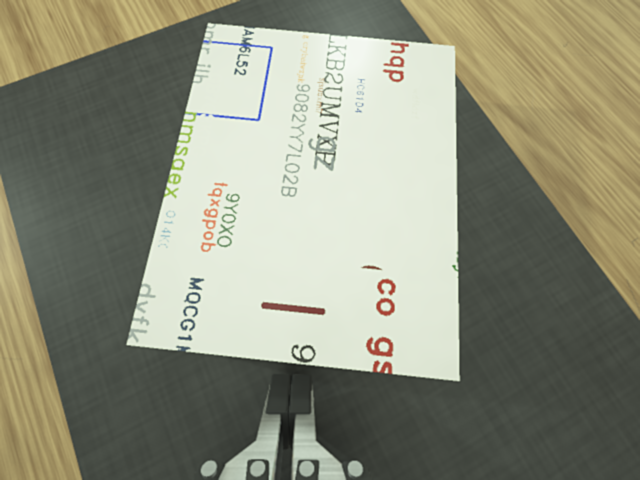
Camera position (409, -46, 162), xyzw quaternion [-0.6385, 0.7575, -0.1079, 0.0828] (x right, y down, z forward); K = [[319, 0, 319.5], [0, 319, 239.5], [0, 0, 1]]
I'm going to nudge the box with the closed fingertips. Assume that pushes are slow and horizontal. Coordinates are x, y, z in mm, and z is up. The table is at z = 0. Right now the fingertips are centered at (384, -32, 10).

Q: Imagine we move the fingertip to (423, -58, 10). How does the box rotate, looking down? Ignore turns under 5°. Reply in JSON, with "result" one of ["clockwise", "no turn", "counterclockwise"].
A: {"result": "counterclockwise"}
